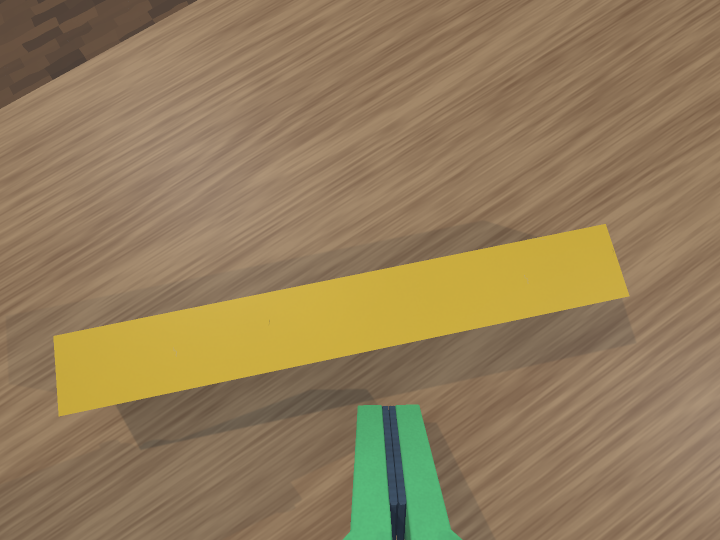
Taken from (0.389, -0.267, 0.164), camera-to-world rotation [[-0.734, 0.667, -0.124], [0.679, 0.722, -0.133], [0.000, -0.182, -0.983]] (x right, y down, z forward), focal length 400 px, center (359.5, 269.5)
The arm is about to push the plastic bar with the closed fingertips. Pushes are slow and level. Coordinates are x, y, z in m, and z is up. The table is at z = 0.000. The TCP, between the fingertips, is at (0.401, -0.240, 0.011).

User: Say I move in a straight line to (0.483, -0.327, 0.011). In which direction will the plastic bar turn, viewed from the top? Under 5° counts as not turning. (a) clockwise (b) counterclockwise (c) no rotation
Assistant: c

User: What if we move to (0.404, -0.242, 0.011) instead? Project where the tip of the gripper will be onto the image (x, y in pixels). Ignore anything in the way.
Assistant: (376, 423)
